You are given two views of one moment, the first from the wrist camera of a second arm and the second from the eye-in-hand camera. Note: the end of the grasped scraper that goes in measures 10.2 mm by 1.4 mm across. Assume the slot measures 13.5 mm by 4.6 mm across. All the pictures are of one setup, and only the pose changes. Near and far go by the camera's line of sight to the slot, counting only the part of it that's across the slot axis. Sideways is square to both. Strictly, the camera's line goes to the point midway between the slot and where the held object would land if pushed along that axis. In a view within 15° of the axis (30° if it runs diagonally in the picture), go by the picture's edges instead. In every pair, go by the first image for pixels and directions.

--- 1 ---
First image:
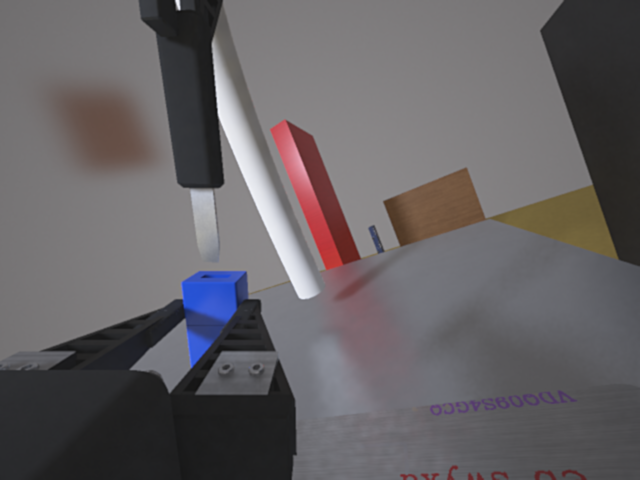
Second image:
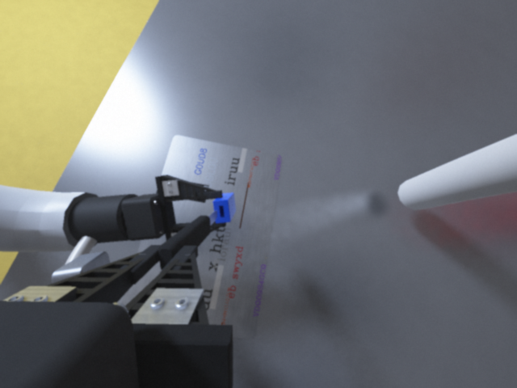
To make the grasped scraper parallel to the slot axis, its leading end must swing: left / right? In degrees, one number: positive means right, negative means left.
-1
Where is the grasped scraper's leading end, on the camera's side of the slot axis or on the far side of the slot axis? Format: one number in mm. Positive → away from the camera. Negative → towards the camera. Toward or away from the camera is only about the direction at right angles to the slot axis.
-3.2
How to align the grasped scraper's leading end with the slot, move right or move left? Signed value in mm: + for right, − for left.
1.8
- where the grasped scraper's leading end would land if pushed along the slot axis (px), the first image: (212, 278)

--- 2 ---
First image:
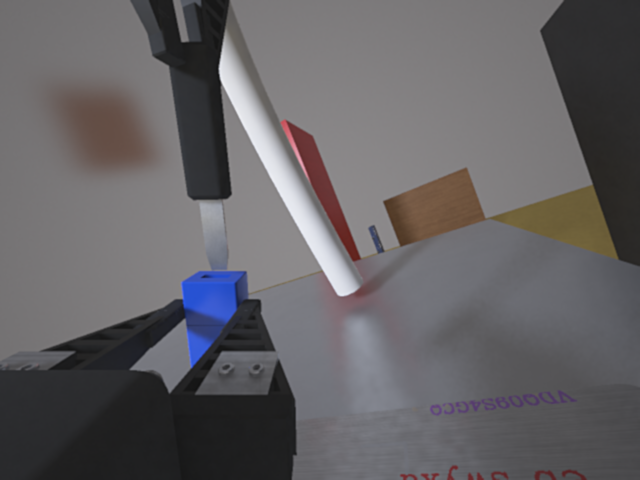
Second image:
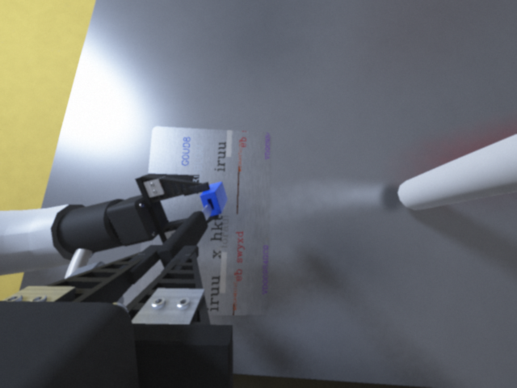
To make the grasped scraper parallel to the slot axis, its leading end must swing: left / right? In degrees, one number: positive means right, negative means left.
-2
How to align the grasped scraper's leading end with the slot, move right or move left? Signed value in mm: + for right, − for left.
-1.7
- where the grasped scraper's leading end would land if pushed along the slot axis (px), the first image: (220, 276)
